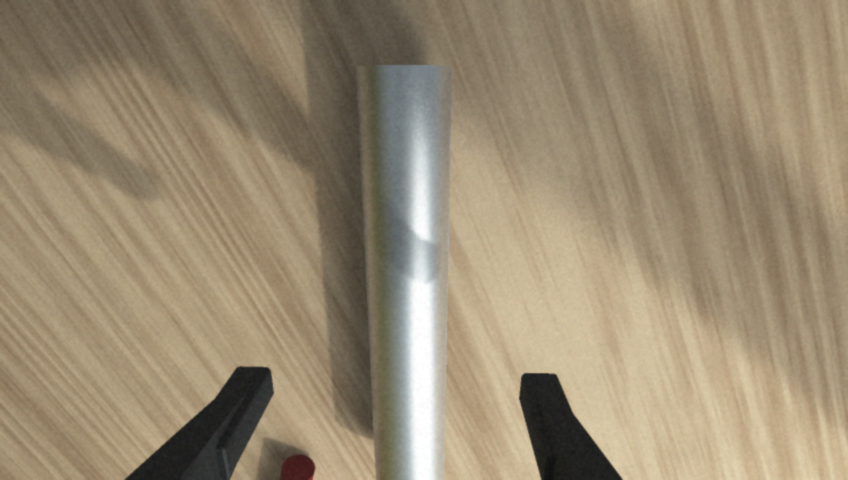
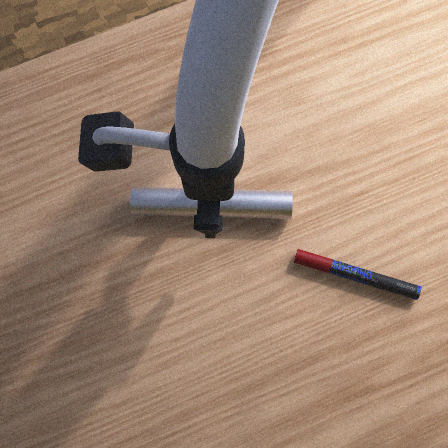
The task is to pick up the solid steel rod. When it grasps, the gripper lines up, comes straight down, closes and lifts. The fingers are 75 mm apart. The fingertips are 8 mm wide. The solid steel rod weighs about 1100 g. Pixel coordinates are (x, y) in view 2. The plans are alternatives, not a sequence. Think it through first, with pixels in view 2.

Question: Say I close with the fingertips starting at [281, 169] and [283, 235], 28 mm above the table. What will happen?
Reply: Way in: clear.
The fingers overlap it by 4 mm from their tips.
They meet a corner or a slope.
That's too steep for friction to hold.
Answer: It slips out of the fingers as they lift.

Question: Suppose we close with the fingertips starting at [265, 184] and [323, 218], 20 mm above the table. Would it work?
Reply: Way in: clear.
The fingers overlap it by 12 mm from their tips.
They only catch its edge, so the first finger pushes it aside.
Answer: No
